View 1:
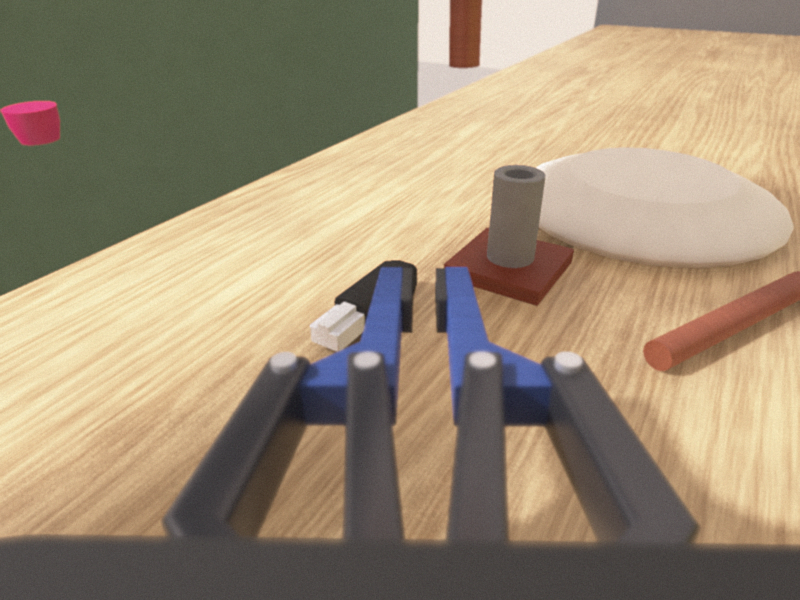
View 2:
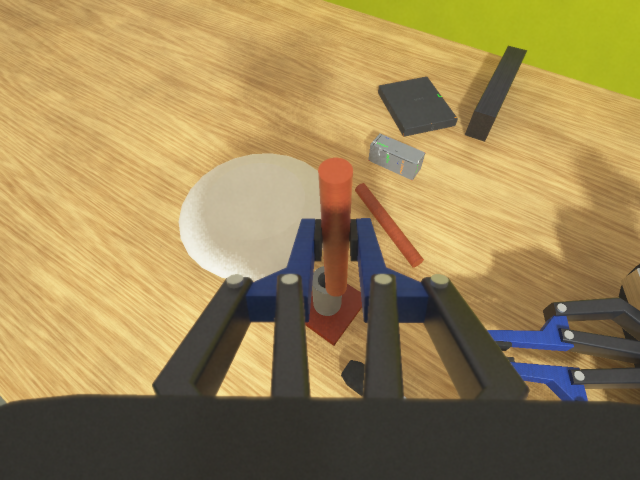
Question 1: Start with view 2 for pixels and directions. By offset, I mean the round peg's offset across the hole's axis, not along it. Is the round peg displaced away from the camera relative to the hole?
No
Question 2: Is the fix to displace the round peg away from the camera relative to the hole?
Yes
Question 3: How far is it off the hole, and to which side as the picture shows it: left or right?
4.9 mm to the right
